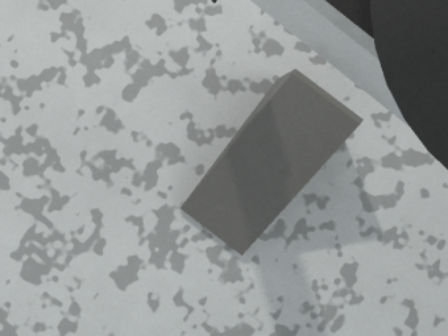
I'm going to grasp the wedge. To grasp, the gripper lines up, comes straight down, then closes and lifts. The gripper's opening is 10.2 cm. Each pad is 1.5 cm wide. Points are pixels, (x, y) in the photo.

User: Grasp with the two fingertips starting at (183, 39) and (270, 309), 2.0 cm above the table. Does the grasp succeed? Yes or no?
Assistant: No
